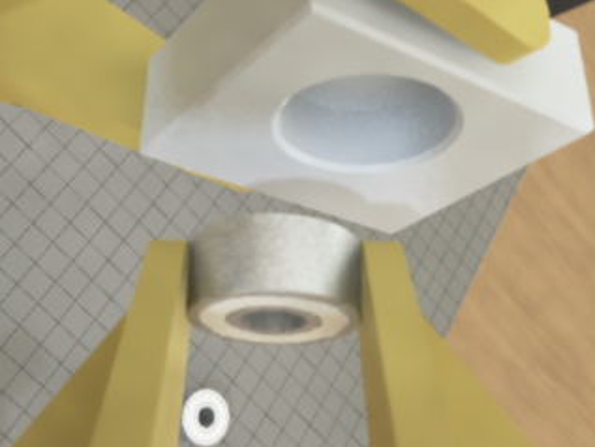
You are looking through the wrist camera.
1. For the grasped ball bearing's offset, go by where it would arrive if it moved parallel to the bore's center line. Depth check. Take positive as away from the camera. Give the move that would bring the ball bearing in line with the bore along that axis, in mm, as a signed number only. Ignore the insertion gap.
-7.7

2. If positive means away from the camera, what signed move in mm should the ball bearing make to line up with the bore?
-7.7 mm

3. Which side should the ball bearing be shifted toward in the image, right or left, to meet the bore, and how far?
Right, 11.9 mm

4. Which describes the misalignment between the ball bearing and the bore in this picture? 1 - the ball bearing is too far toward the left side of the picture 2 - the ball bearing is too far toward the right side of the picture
1
